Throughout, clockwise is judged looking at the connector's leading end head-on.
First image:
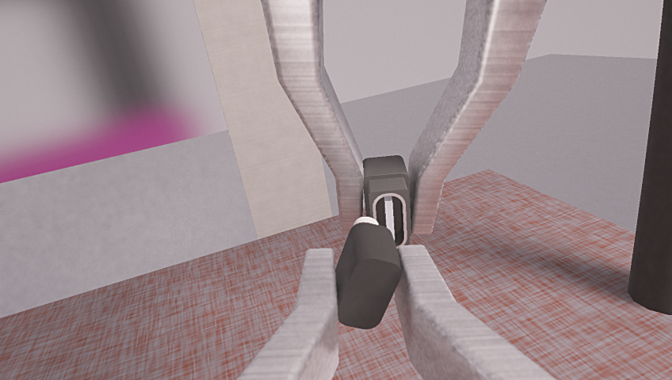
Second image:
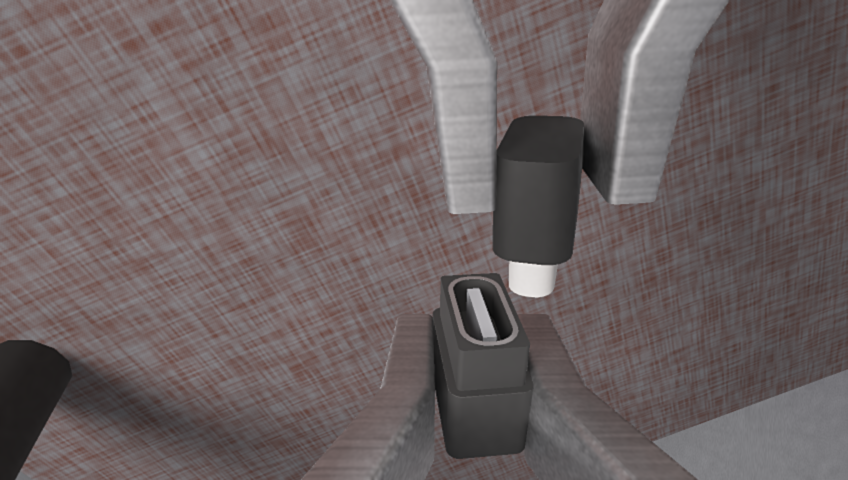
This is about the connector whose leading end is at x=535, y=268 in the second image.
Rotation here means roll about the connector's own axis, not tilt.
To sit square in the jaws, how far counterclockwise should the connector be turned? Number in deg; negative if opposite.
-18
